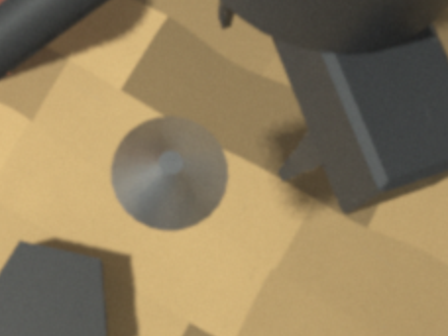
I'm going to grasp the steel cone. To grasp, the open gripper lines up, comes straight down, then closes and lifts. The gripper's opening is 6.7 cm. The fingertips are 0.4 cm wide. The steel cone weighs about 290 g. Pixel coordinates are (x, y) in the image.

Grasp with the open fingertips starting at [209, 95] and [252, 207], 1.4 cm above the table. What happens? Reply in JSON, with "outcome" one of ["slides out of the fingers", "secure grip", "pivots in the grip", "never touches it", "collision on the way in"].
{"outcome": "never touches it"}
